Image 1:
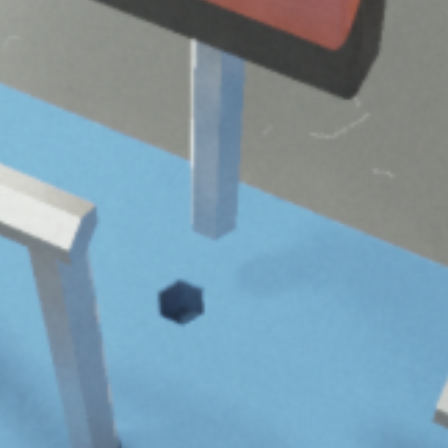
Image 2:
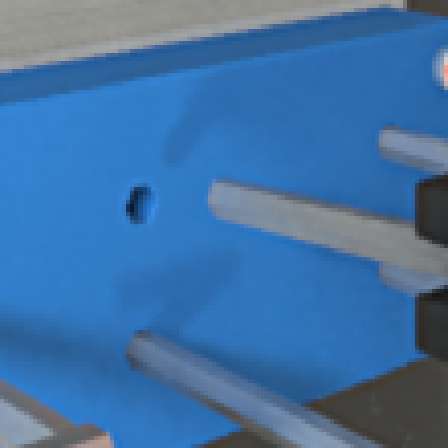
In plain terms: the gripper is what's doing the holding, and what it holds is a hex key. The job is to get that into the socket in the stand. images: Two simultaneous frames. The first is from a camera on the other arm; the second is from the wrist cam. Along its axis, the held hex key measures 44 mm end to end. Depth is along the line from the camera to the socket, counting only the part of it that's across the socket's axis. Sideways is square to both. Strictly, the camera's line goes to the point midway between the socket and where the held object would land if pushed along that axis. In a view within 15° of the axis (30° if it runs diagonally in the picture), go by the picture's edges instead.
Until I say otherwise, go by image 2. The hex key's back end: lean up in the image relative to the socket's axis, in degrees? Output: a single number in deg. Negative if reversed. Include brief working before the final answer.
Tip at (219, 197)
20 mm back along its center line: (380, 236)
If it were straight, that would be at (383, 257)
The difference has a component of 18.2 px up in the image
At about 11.5 px/mm, that's 18.2 / 11.5 = 1.6 mm
Its back end leans asin(1.6 / 20) = 5° that way, so its tip points down in the image
Answer: 5

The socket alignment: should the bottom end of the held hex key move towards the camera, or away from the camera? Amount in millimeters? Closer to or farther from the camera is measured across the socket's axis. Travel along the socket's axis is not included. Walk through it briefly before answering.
Image 2: tip at (219, 197), socket at (141, 204)
Image 1: tip at (213, 221), socket at (181, 302)
Let g be the gap along the axis, d the offset away from image 2's camera, and s the offset downward in image 2
s ≈ -3.5 mm
In image 2 it looks 7.0 mm out along the axis: 0.72 g + 0.69 d + 0.01 s = 7.0
In image 1 it looks 6.3 mm out along the axis: 0.46 g - 0.72 d - 0.52 s = 6.3
Solving: g = 9.8 mm, d = 0.0 mm
Answer: 0.0 mm

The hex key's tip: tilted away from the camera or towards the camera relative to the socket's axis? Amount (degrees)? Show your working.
If it were straight, the hex key would be seen about 49° from end-on
It's seen about 46° from end-on
Its back end leans 49 - 46 = 3° towards the camera, so its tip points away from the camera
Answer: Away, 3°

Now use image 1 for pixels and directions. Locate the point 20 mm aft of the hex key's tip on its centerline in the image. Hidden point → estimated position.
(218, 54)

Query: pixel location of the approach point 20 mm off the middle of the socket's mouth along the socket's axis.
(174, 177)

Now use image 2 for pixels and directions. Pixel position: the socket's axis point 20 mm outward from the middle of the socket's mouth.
(287, 263)

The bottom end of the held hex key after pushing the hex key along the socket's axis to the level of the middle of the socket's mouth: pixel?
(152, 172)

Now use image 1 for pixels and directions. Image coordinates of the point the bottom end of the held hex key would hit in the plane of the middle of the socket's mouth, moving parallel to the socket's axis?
(214, 279)

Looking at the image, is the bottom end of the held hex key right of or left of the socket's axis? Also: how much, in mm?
Right, 2.8 mm

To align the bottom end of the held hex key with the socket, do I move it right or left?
Left
